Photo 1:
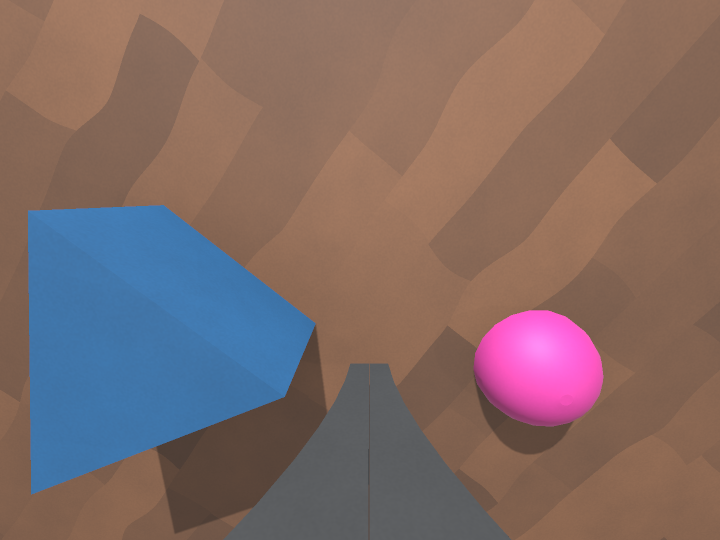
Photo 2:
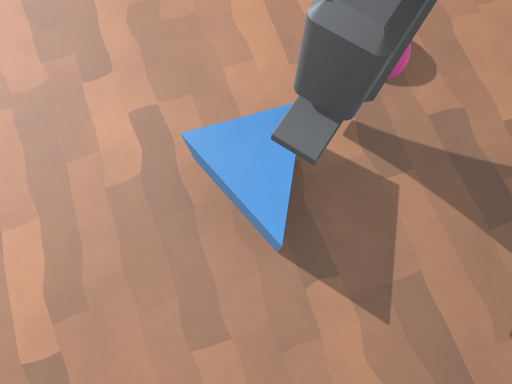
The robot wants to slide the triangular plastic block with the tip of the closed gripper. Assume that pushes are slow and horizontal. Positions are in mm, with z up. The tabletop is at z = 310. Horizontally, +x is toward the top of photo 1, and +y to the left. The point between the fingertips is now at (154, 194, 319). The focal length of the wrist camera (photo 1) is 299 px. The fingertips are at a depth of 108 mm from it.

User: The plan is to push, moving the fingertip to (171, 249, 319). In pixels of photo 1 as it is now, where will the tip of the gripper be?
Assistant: (214, 329)

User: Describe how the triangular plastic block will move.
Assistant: It slides, and turns counterclockwise by about 20° (seen from above).

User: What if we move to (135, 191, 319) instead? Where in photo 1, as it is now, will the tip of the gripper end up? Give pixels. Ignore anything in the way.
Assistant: (376, 419)
